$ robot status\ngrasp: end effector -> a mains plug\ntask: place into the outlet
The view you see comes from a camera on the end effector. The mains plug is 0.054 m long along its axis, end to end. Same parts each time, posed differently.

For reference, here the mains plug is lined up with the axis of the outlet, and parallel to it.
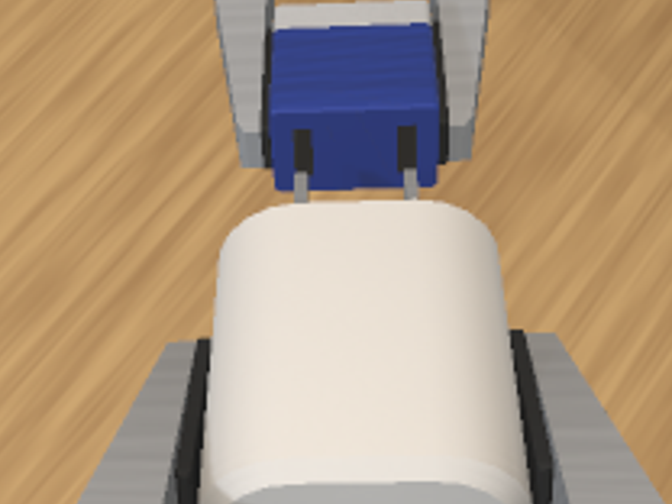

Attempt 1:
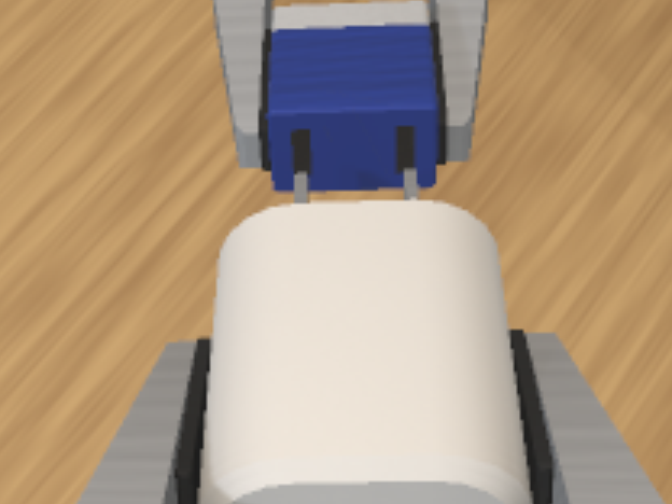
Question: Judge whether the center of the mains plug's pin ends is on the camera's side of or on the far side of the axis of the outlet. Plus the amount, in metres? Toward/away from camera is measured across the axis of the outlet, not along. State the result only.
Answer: 0.000 m
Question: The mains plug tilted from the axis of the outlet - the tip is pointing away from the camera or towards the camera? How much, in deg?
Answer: Away, 0.1°
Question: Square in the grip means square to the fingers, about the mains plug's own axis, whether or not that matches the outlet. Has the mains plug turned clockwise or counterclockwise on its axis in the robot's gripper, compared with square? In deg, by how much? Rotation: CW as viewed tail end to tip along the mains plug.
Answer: 0.0°
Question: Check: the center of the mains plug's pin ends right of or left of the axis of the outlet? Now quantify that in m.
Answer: 0.000 m
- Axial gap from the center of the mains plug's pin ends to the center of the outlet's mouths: 0.008 m

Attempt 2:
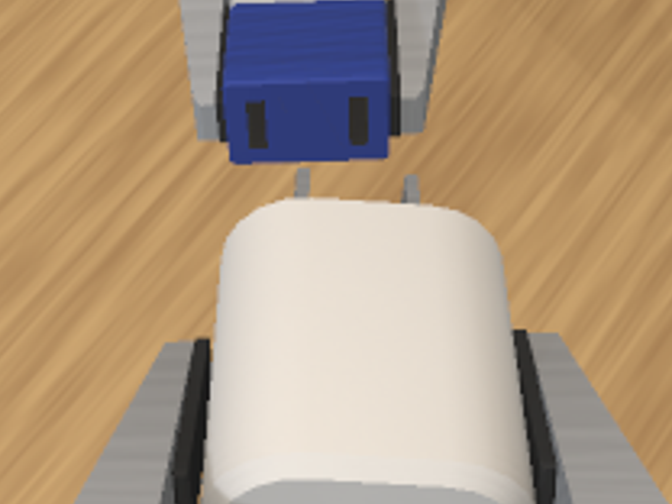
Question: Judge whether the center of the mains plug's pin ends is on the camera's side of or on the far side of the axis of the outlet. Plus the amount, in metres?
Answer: Far side, 0.001 m
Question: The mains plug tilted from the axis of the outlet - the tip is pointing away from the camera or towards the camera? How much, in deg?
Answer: 0.0°
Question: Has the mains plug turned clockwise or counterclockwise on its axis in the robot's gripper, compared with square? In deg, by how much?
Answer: Clockwise, 7.0°
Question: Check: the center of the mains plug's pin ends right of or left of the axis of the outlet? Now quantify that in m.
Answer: Right, 0.006 m
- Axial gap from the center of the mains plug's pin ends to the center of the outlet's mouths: 0.012 m

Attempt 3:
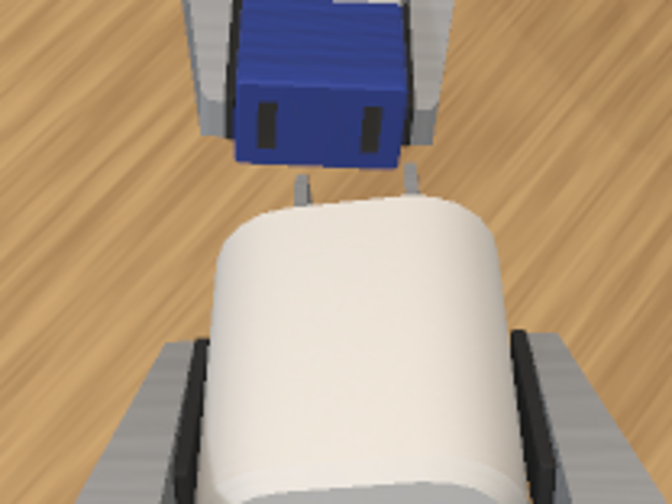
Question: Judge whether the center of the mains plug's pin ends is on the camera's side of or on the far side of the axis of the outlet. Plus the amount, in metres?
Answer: Far side, 0.003 m
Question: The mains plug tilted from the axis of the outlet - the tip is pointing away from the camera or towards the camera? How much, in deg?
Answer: Away, 0.6°
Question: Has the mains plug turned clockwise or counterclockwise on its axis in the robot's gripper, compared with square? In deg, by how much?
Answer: Counterclockwise, 5.6°
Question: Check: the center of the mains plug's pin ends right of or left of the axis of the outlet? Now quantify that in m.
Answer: Right, 0.005 m
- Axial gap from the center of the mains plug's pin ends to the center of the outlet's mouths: 0.008 m

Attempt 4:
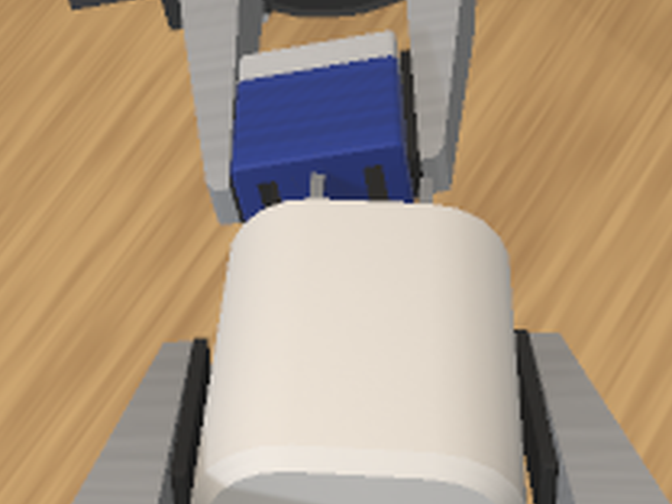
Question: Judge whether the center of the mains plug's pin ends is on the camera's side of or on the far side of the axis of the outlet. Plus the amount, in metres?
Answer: Camera's side, 0.001 m
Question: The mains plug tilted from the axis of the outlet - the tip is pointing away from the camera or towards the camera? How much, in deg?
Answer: Away, 1.5°
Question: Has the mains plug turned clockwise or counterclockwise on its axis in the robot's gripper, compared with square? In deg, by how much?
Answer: Clockwise, 3.3°
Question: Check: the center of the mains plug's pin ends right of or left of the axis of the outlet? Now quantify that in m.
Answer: Right, 0.006 m
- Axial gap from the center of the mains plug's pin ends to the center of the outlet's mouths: 0.001 m

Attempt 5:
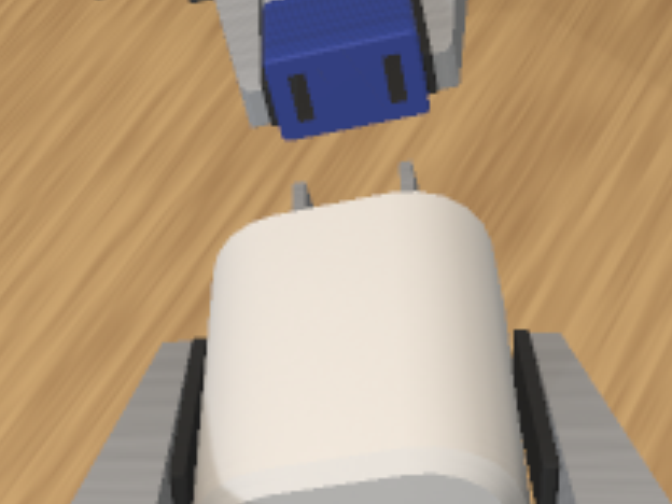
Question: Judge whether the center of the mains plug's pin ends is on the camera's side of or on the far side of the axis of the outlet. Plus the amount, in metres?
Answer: 0.000 m
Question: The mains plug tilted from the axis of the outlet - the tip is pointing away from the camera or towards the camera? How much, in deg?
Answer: Towards, 5.5°
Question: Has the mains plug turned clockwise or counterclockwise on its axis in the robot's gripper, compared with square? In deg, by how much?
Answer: Counterclockwise, 11.6°
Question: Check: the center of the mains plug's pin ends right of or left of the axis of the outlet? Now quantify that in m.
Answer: 0.000 m
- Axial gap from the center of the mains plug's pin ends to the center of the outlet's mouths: 0.026 m

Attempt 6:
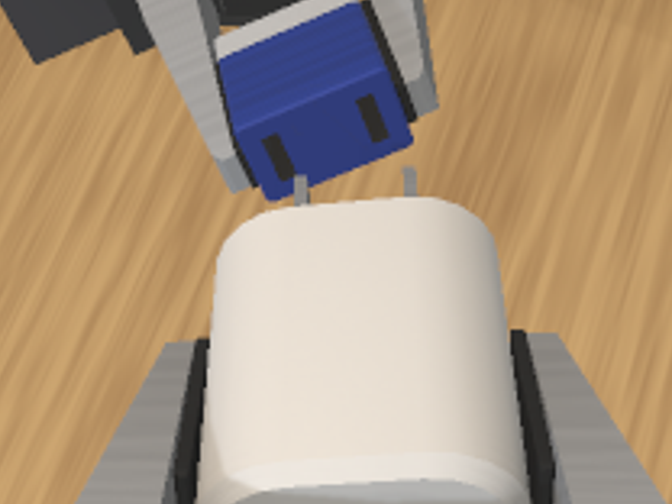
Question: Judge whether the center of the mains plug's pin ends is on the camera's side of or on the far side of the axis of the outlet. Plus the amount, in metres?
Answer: 0.000 m
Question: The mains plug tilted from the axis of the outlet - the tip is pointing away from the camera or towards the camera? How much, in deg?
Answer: Towards, 1.4°
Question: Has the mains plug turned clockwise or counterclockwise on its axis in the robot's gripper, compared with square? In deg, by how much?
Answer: Counterclockwise, 4.1°
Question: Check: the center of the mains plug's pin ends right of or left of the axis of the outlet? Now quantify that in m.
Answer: Right, 0.002 m
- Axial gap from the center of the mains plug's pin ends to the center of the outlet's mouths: 0.013 m

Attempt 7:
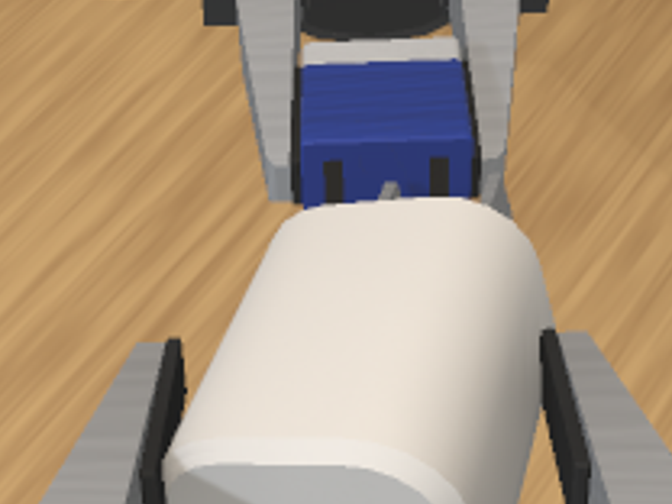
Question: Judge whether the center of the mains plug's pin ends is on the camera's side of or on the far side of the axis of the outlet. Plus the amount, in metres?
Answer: 0.000 m
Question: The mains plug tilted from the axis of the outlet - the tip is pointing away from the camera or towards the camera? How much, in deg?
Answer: Towards, 1.2°
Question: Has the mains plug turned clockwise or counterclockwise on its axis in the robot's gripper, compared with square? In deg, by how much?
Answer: Counterclockwise, 15.4°
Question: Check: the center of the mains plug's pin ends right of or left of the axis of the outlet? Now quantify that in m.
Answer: Right, 0.007 m
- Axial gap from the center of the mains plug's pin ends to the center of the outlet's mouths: 0.005 m
